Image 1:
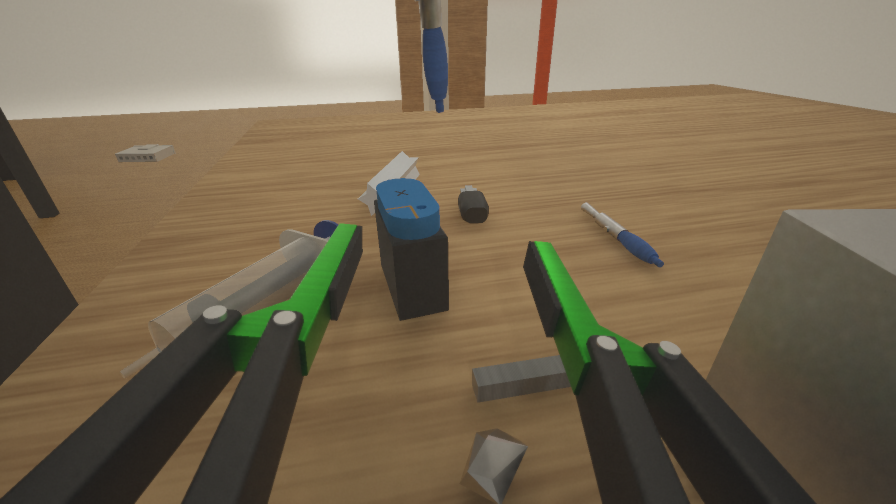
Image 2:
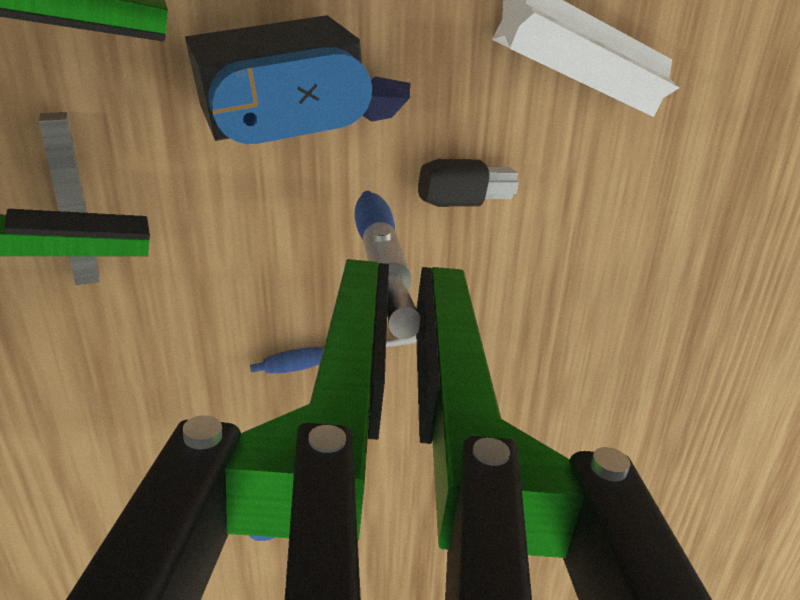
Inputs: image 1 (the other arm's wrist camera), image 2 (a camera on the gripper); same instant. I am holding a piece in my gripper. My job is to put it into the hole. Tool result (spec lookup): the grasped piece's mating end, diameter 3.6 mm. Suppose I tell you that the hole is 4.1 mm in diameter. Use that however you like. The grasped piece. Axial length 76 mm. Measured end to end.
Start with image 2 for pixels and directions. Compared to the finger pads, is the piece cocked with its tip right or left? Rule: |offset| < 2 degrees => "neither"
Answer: left

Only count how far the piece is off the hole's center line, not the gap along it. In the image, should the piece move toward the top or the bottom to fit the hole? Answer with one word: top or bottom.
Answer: top

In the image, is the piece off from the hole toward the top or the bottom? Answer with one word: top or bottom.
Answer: bottom

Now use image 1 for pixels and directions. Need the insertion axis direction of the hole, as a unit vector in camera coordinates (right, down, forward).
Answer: [0.02, 0.86, 0.50]

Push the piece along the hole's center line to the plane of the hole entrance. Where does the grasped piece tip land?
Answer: [441, 183]

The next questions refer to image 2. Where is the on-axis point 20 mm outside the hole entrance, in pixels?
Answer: [263, 142]

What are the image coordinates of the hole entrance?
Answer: [250, 119]

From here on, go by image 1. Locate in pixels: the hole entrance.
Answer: [421, 207]

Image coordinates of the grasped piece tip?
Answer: [440, 111]

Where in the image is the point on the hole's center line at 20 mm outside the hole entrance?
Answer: [418, 158]

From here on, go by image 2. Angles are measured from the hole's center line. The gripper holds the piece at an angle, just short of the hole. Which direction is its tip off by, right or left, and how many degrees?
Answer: Right, 12 degrees

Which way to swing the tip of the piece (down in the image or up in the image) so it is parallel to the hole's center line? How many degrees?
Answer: up, 7 degrees

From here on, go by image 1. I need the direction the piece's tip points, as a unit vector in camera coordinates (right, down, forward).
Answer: [0.08, 0.72, 0.69]

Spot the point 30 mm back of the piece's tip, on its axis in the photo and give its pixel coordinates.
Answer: [432, 33]

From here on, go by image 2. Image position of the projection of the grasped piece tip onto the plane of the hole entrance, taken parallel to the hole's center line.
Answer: [335, 155]

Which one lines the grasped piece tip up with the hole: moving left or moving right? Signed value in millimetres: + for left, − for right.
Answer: 25

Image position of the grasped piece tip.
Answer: [367, 196]

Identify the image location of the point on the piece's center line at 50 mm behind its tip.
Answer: [388, 266]

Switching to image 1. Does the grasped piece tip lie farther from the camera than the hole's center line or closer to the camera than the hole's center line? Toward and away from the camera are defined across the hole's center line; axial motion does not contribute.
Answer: farther

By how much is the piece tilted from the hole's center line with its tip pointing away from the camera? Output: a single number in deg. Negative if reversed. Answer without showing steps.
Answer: 13

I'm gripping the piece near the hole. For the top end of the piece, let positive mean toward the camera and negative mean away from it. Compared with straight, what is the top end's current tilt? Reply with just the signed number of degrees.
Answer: 13
